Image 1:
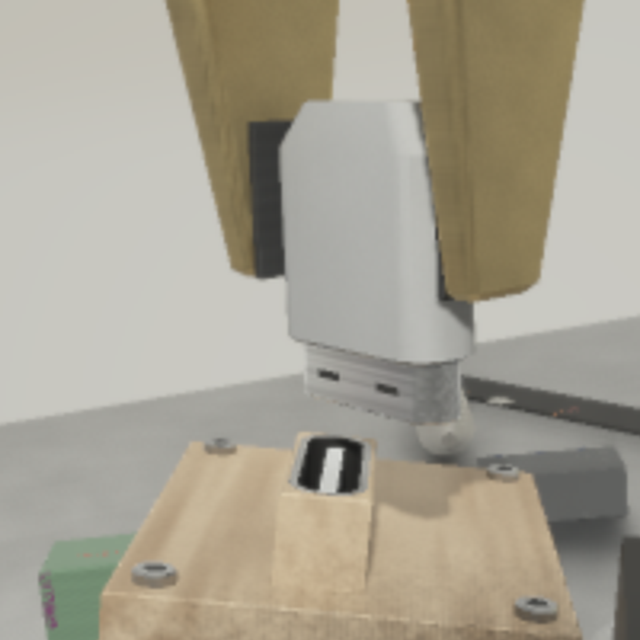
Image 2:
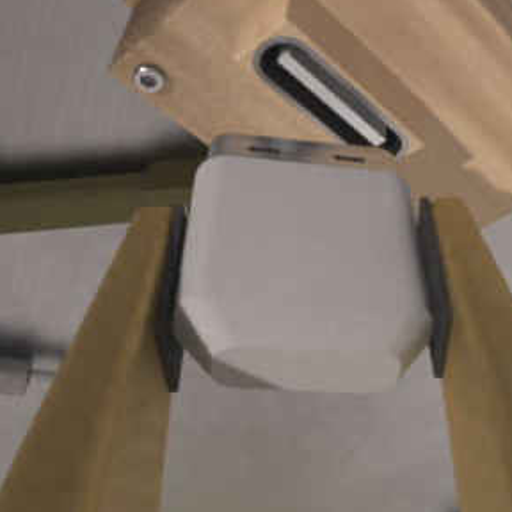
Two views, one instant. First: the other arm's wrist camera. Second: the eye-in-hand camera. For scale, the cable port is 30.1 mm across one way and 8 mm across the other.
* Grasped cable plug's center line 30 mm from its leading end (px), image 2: (306, 305)
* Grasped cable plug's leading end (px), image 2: (303, 158)
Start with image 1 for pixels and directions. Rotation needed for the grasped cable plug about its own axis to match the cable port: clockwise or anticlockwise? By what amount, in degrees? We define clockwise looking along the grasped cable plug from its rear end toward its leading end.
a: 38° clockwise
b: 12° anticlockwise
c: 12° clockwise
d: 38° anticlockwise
a
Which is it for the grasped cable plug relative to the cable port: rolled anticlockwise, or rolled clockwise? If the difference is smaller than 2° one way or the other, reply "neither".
Anticlockwise
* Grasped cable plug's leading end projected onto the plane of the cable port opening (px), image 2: (307, 121)
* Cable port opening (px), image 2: (334, 106)
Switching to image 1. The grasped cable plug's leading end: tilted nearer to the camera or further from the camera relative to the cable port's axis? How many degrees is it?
0°
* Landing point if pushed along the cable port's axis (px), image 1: (374, 468)
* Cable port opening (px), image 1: (332, 463)
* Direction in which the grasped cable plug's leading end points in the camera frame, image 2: [-0.09, -0.64, 0.76]
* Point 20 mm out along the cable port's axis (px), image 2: (328, 195)
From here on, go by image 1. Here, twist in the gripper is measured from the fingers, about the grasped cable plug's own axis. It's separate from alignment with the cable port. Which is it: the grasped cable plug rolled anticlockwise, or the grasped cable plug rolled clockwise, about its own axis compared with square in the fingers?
Clockwise
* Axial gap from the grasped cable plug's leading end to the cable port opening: 8.7 mm
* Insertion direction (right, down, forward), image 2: [0.00, -0.71, 0.71]
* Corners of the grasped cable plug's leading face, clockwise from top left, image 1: (296, 393), (339, 385), (471, 418), (426, 428)
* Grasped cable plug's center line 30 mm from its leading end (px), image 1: (372, 178)
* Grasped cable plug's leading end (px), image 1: (380, 405)
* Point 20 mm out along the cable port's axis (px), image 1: (345, 317)
